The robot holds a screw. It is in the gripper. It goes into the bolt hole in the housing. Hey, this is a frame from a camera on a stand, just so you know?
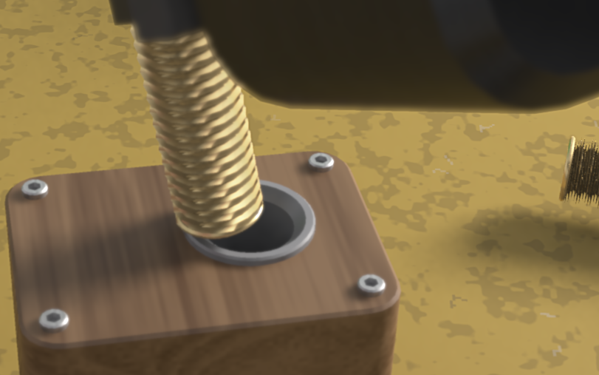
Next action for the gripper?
Tilt the screw's rear end 11 deg right, pivoting on its tip. Move the screw 0.51 cm right and 0.09 cm away from the camera. Then push it straight in.
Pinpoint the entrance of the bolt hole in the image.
[248, 217]
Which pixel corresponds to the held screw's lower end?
[220, 212]
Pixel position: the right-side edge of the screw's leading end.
[260, 207]
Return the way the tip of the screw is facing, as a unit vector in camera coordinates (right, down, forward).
[0.15, 0.79, 0.59]
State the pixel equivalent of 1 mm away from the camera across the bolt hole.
3.4
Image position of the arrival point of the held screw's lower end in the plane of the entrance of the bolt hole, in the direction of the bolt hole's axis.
[220, 219]
